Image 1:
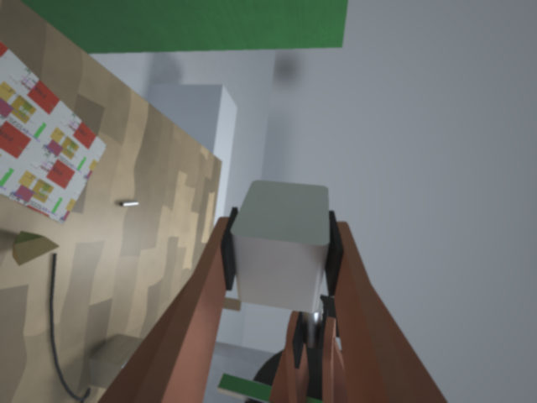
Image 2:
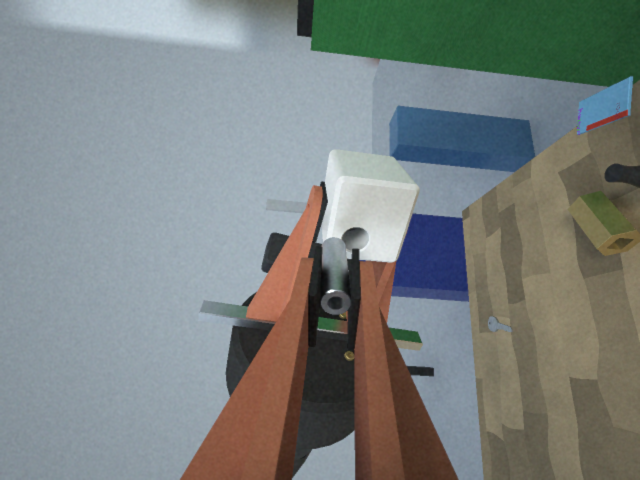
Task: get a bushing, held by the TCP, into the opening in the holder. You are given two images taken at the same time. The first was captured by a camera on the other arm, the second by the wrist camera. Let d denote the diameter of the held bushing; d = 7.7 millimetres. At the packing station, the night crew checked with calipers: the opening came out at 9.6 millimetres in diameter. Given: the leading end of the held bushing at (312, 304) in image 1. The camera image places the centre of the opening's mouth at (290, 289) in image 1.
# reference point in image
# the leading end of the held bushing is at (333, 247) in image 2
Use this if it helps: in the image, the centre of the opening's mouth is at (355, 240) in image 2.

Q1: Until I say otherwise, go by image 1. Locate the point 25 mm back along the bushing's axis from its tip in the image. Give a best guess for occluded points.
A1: (311, 336)
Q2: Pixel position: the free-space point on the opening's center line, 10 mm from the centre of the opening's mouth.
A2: (289, 306)
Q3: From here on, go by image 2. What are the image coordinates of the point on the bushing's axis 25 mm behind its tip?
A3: (335, 297)
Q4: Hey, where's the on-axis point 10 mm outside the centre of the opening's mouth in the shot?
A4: (360, 256)
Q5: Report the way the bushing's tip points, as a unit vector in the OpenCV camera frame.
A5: [0.02, -0.47, 0.88]
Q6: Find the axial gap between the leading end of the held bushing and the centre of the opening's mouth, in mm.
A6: 8.8 mm
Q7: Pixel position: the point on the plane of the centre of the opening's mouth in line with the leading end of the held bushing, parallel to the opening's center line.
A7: (331, 233)
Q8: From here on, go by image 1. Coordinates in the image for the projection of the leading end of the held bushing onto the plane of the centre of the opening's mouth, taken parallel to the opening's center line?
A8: (314, 289)
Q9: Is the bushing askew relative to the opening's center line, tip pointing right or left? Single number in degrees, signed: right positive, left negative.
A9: -4
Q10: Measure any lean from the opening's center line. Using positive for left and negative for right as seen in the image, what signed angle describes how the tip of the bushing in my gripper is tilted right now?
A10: 4°
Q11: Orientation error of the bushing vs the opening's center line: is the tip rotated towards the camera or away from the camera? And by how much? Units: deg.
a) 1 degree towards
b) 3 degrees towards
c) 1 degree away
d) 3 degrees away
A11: b
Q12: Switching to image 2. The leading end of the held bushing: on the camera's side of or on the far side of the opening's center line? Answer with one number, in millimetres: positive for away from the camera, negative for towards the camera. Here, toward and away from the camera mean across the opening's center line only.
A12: -4.6
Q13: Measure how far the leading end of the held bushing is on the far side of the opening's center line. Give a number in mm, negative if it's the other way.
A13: -4.6
